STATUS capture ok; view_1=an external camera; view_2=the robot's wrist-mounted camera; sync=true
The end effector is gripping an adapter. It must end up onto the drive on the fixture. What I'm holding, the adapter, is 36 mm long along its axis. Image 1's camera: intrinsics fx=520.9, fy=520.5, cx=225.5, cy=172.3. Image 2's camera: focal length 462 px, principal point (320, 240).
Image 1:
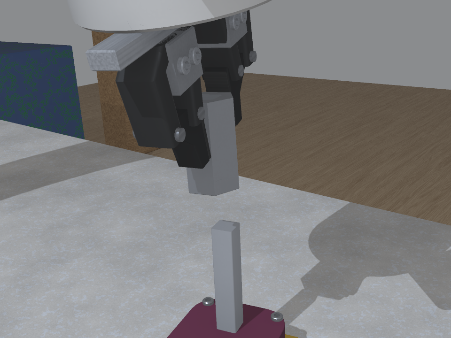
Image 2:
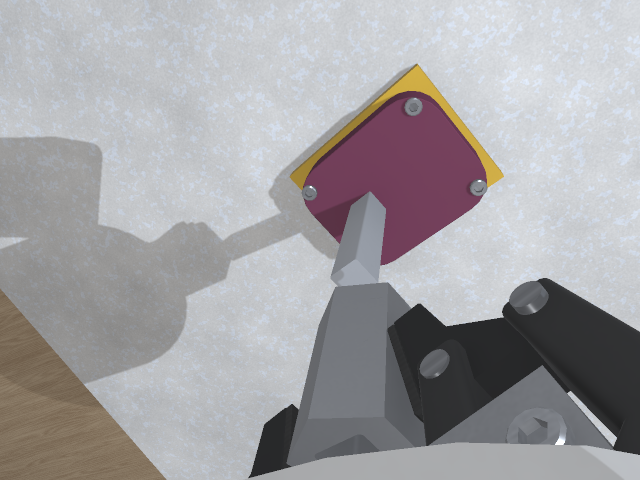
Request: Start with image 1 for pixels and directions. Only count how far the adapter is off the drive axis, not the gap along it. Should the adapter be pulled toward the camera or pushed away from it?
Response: pushed
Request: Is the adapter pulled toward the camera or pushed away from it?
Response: pulled
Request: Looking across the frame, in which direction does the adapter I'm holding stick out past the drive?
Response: To the left.
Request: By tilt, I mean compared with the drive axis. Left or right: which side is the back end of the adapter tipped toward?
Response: Left
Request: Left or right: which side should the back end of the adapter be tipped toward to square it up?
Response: Right
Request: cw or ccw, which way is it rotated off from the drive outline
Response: cw
